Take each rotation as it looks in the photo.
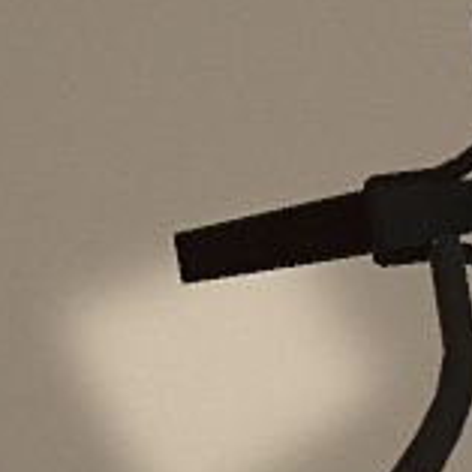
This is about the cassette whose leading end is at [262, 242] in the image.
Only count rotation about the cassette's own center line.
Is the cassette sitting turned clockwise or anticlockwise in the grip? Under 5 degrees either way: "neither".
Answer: neither
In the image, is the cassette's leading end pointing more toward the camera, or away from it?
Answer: Toward
